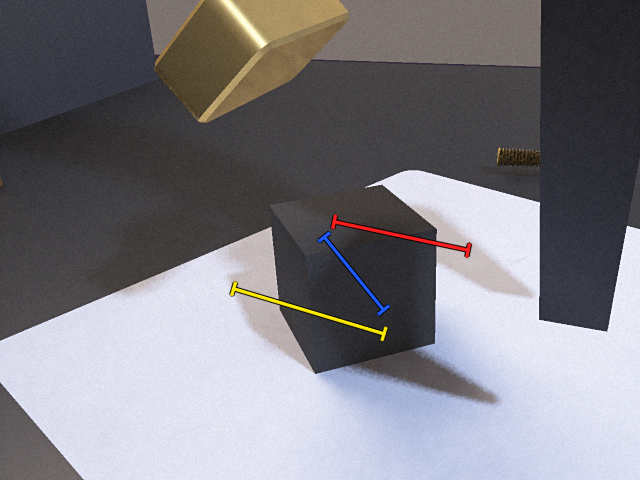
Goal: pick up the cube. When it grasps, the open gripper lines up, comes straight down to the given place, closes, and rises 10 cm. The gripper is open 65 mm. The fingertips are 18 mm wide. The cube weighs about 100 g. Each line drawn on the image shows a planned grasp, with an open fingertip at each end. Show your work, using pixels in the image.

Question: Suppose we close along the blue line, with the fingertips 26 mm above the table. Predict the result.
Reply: Open fingertips: (324, 237) and (383, 310)
Way in: clear.
The fingers overlap it by 23 mm from their tips.
Width at the pads: 48 mm
Once gripped, the pads press on it head-on.
Weight: about 100 g
Center of mass: (350, 273), 0 mm horizontally from the middle of where it's gripped
The pads can hold that.
Answer: It's held firmly, and lifts cleanly.
